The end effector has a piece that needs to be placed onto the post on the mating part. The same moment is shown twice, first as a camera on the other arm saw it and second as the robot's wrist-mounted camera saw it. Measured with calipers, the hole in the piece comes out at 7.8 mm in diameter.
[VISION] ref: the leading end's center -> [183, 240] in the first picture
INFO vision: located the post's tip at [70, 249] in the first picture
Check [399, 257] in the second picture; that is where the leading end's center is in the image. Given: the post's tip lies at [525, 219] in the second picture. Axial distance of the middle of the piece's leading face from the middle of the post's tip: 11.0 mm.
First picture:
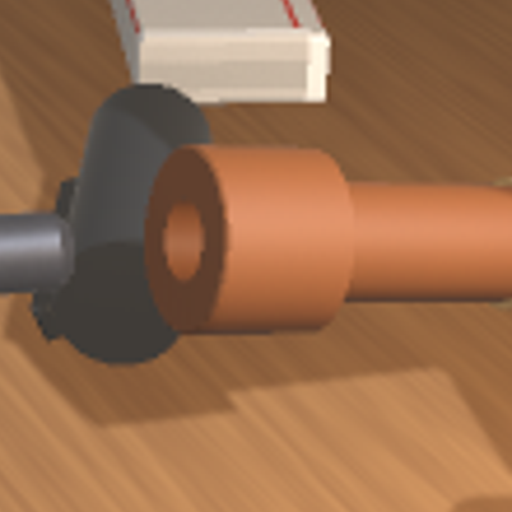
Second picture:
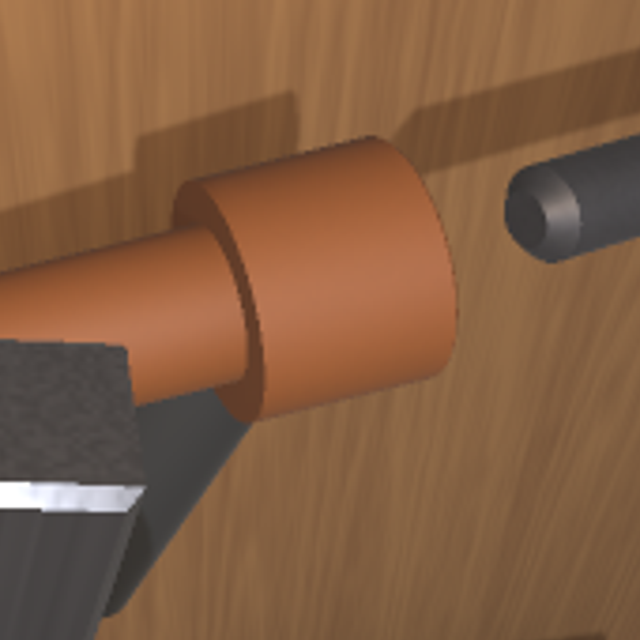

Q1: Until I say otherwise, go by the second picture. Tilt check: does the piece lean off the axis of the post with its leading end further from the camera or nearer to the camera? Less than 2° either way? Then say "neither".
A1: nearer
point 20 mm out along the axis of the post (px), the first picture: [274, 232]
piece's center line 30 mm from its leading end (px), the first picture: [451, 242]
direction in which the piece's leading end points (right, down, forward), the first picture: [-0.90, 0.05, -0.43]
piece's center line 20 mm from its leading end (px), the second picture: [129, 323]
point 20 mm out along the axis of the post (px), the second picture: [292, 288]
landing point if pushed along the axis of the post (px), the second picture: [525, 219]
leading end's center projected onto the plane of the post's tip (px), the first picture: [70, 249]
